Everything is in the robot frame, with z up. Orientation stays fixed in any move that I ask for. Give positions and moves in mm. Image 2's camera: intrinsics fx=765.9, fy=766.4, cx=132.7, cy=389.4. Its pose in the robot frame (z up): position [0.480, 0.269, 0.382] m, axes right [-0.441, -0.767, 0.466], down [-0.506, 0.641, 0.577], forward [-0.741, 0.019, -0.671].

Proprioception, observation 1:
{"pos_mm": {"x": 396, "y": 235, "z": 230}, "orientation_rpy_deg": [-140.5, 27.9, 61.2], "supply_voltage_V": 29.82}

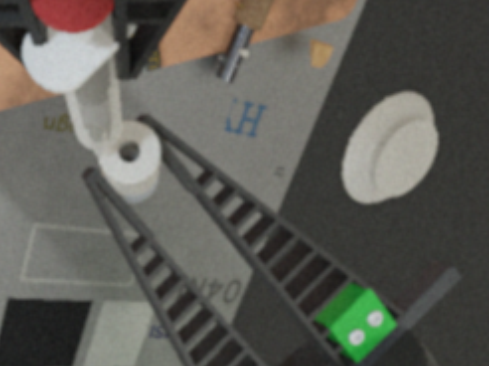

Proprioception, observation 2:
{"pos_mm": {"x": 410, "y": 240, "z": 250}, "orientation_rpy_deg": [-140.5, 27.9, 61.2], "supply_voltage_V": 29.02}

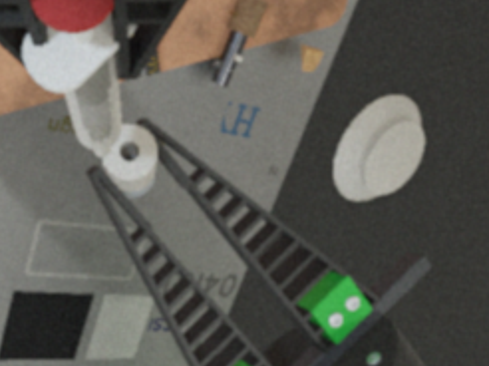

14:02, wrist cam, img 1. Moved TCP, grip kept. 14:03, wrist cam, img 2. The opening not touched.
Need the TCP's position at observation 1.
{"x": 396, "y": 235, "z": 230}
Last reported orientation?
[-140.5, 27.9, 61.2]
